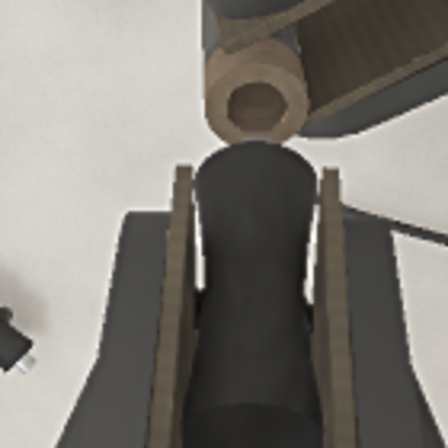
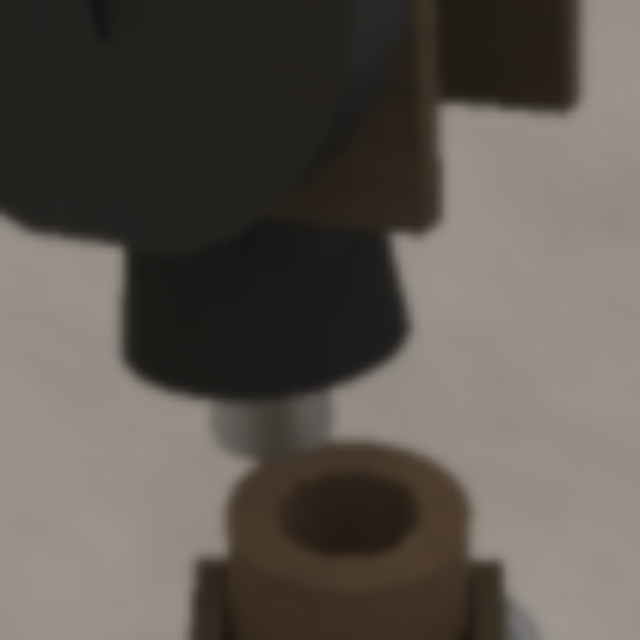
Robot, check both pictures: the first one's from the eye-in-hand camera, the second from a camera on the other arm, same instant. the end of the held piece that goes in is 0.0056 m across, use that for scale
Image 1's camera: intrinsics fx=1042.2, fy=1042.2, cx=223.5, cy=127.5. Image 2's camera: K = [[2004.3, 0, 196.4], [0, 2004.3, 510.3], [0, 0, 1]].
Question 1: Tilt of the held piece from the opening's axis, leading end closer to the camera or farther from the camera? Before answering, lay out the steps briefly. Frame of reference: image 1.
If it were straight, the held piece would be seen about 37° from end-on
It's seen about 43° from end-on
Its tail end leans 43 - 37 = 6° farther from the camera, so its leading end points closer to the camera
Answer: closer
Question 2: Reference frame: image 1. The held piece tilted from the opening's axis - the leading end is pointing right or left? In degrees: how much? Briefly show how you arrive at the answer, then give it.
Leading end at (256, 154)
30 mm back along its center line: (252, 394)
If it were straight, that would be at (278, 368)
The difference has a component of 28.6 px left
At about 11.83 px/mm, that's 28.6 / 11.83 = 2.4 mm
Its tail end leans asin(2.4 / 30) = 5° that way, so its leading end points right
Answer: right, 5°
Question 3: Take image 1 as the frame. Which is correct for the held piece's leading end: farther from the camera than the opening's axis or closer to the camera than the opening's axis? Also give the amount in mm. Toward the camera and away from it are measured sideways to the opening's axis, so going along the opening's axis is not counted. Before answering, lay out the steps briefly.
Image 1: leading end at (256, 154), opening at (256, 108)
Image 2: leading end at (273, 431), opening at (348, 511)
Let g be the gap along the axis, d the offset away from image 1's camera, and s the offset to the right in image 1
s ≈ -0.5 mm
In image 1 it looks 4.9 mm out along the axis: 0.56 g + 0.83 d = 4.9
In image 2 it looks 3.6 mm out along the axis: 0.79 g + 0.23 d - 0.56 s = 3.6
Solving: g = 3.1 mm, d = 3.8 mm
Answer: farther, 3.8 mm
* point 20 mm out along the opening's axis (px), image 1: (269, 230)
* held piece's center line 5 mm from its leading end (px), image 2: (264, 332)
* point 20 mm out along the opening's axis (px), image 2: (350, 107)
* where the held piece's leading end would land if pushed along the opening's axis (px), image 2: (274, 486)
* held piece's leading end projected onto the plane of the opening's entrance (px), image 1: (255, 137)
